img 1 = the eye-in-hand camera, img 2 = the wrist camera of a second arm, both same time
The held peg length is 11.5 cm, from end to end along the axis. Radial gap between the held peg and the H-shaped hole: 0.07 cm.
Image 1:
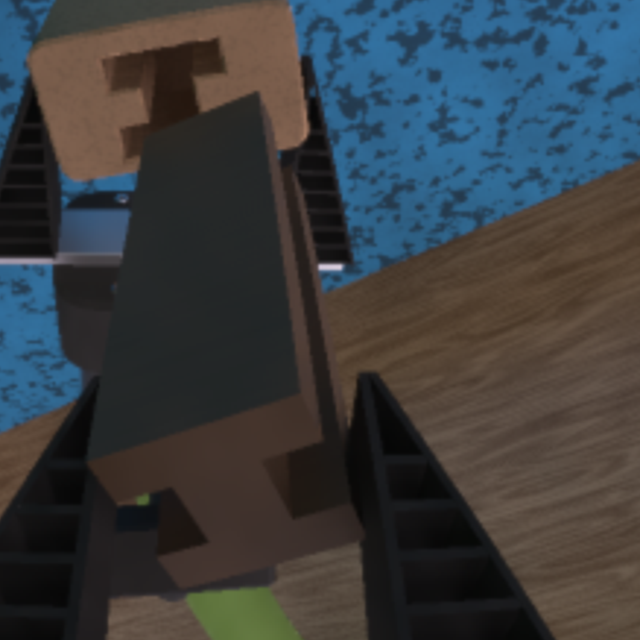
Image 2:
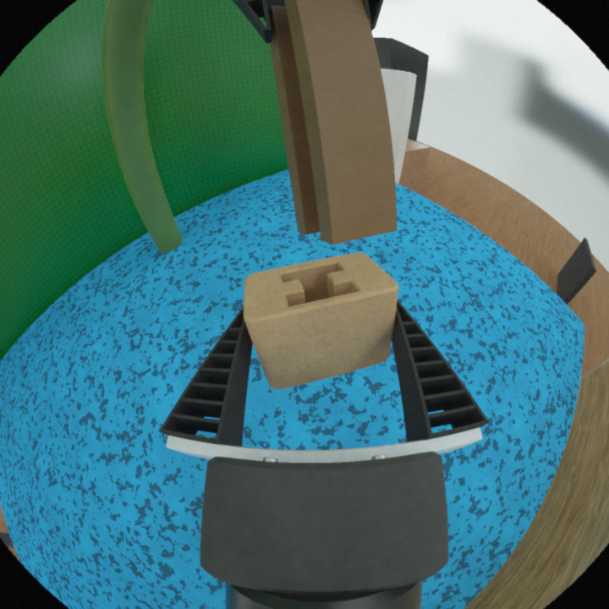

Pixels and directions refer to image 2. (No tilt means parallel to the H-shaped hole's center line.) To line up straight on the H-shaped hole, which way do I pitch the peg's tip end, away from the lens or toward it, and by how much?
Away from the lens, 5°
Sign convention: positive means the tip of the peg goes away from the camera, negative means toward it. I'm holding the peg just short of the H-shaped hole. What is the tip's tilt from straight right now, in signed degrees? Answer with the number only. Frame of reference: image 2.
-5
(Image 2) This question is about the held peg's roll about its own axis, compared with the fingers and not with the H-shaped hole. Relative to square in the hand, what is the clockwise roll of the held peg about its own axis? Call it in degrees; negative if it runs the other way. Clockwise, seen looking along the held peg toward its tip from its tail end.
-22
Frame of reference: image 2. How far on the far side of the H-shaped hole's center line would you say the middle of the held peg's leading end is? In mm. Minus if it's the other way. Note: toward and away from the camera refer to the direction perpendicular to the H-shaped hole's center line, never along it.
-4
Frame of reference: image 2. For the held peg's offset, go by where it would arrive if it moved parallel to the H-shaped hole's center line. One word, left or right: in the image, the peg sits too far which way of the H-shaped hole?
right
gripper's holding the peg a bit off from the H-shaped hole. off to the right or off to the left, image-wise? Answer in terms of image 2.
to the right
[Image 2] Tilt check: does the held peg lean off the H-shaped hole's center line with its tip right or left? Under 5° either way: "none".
none
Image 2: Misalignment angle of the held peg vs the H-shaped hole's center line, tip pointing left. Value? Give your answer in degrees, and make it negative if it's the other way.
-1
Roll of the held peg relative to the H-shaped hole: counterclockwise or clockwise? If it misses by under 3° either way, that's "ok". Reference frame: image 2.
counterclockwise
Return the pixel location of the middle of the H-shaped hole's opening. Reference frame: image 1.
[170, 101]
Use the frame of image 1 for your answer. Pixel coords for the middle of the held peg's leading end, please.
[225, 165]
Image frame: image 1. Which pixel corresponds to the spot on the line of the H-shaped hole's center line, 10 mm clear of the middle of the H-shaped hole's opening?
[168, 117]
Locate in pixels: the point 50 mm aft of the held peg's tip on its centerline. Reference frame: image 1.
[228, 265]
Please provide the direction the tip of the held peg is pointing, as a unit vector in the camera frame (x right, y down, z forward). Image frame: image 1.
[0.03, -0.62, 0.79]
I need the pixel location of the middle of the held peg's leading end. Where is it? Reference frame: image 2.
[345, 230]
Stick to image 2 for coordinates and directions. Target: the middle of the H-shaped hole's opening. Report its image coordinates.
[315, 280]
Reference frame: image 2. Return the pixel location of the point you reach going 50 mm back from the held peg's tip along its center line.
[332, 114]
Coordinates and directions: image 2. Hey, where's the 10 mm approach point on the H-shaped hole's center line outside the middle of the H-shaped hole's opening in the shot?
[313, 262]
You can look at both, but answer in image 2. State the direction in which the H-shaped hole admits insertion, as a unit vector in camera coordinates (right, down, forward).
[0.12, 0.80, 0.58]
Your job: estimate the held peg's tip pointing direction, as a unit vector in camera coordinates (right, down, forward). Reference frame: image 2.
[0.13, 0.85, 0.50]
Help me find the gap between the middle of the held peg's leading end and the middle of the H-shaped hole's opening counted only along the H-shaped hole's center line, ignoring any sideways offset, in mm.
26 mm
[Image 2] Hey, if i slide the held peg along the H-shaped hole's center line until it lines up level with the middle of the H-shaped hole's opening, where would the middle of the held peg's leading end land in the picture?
[347, 282]
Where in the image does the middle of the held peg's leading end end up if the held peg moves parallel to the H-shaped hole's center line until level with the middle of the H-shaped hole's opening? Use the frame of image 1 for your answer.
[223, 120]
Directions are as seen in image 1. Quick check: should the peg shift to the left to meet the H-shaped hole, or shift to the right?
It should shift to the left.
